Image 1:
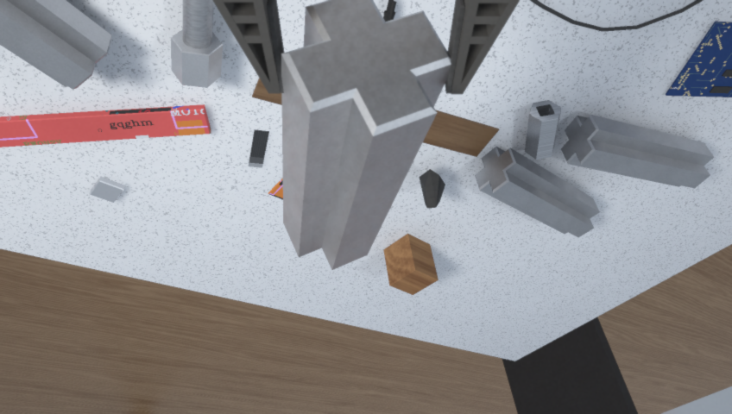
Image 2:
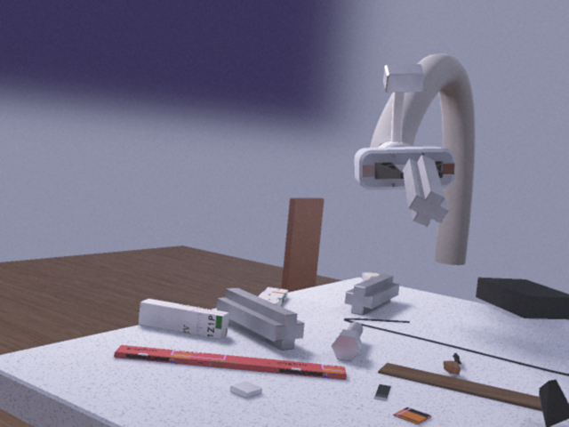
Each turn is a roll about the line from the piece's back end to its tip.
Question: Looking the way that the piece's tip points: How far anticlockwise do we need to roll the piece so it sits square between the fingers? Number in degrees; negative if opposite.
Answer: -26
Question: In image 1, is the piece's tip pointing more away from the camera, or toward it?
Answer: away
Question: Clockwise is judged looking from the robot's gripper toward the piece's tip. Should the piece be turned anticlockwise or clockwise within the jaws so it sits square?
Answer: clockwise
